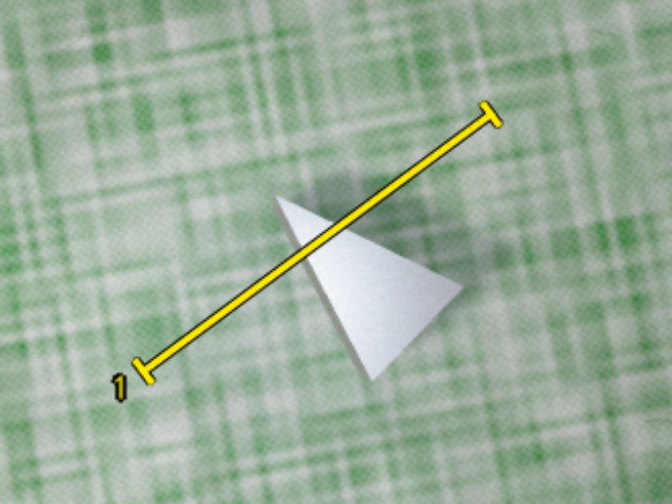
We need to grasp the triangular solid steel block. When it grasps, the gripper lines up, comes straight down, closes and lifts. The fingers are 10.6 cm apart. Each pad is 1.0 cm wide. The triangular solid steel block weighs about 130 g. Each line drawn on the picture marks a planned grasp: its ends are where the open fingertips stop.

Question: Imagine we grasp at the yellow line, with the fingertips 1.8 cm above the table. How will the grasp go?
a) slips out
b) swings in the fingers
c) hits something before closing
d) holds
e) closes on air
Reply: d
